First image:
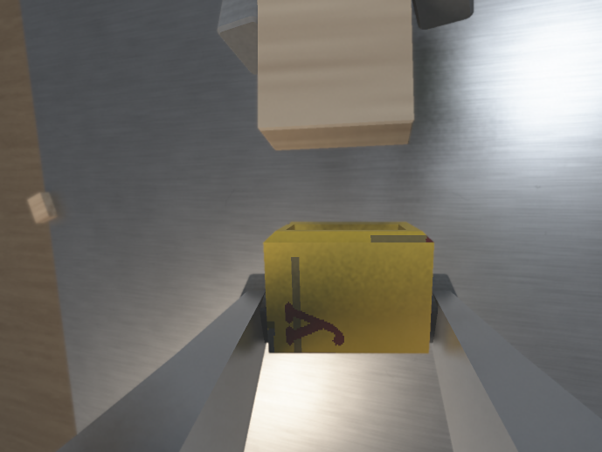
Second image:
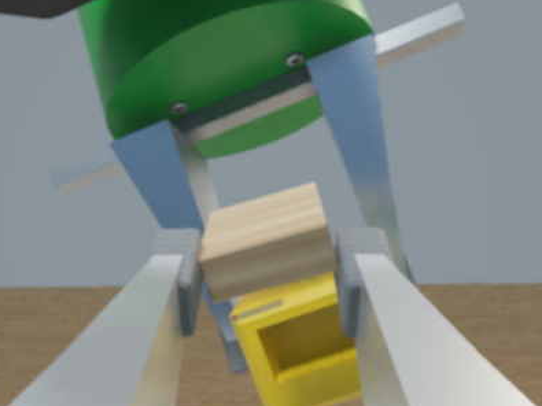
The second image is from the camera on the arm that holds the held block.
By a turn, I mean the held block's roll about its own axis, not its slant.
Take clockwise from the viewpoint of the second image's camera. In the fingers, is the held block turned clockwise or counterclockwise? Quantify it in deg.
17° counterclockwise
